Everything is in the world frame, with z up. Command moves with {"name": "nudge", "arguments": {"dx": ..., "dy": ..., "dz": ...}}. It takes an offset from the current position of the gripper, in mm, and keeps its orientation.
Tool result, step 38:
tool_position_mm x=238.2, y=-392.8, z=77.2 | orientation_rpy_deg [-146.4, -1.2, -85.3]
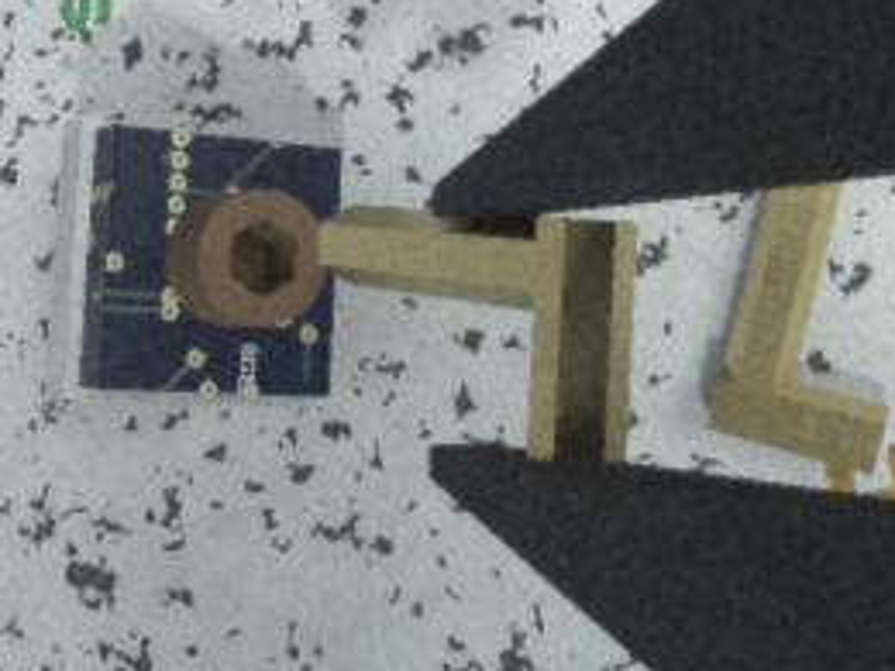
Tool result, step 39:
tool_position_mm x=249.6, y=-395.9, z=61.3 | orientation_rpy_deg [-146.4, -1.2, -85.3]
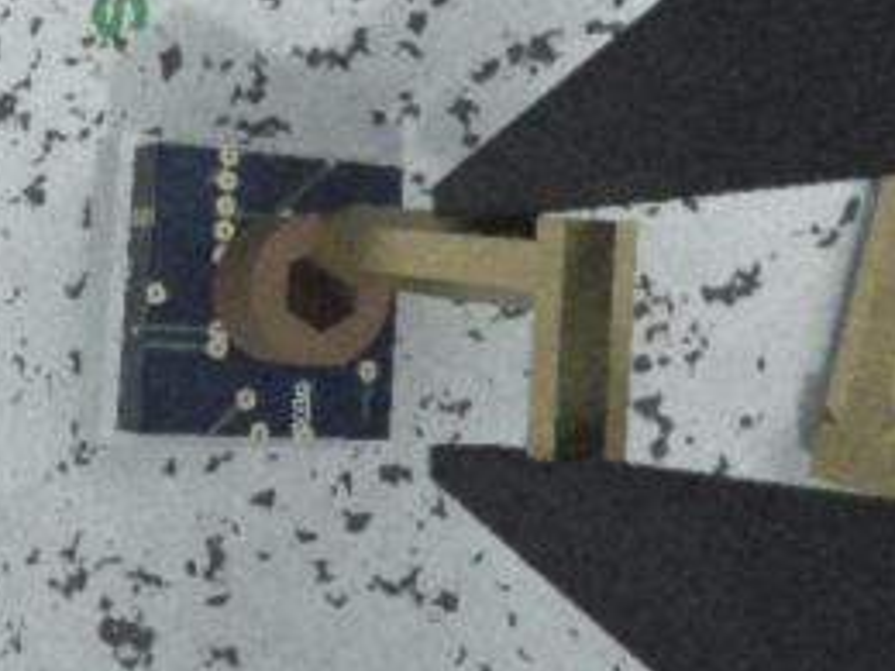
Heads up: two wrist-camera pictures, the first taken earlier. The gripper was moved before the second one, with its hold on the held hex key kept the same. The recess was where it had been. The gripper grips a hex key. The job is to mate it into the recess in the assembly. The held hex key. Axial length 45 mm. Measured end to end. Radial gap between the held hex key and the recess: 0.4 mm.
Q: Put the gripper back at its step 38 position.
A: {"name": "nudge", "arguments": {"dx": -11.4, "dy": 3.1, "dz": 15.9}}
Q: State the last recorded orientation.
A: [-146.4, -1.2, -85.3]
